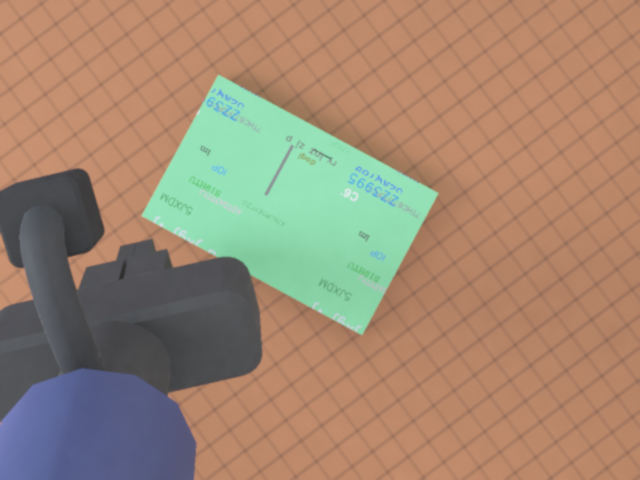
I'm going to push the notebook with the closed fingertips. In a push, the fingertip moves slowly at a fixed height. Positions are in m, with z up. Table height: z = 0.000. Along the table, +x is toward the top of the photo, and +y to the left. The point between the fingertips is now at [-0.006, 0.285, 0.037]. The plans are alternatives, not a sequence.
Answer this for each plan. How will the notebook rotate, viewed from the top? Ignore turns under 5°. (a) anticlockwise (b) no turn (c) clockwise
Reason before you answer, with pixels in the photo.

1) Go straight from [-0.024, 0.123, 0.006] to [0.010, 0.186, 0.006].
Center of mass: [290, 205]
Path: [457, 294] to [339, 231]
The line of the push goes through the center of mass.
That leaves almost no lever to turn it.
Answer: b

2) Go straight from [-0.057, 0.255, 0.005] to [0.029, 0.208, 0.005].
Center of mass: [290, 205]
Path: [210, 356] to [297, 195]
Looking along the push, its line passes 0.001 m right of the center of mass.
That leaves almost no lever to turn it.
Answer: b

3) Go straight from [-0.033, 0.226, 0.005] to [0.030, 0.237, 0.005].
Center of mass: [290, 205]
Path: [263, 312] to [242, 194]
Looking along the push, its line passes 0.024 m left of the center of mass.
Pushing on the left turns it clockwise.
Answer: c

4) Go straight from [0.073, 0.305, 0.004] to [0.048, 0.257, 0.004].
Center of mass: [290, 205]
Path: [118, 113] to [207, 161]
Looking along the push, its line passes 0.001 m right of the center of mass.
That leaves almost no lever to turn it.
Answer: b
